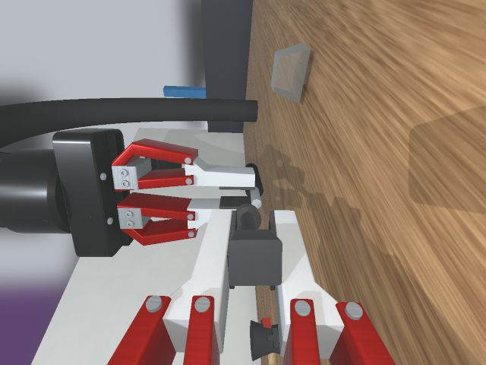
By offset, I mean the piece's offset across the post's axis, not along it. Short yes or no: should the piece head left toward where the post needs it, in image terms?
No

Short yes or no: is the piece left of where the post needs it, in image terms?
Yes

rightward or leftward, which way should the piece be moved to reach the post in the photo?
rightward

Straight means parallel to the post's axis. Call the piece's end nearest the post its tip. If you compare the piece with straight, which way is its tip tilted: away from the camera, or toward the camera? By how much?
Away from the camera, 12.4 degrees

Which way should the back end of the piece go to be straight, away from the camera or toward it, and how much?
Away from the camera, 12.4 degrees.

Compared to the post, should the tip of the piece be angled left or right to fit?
Right.
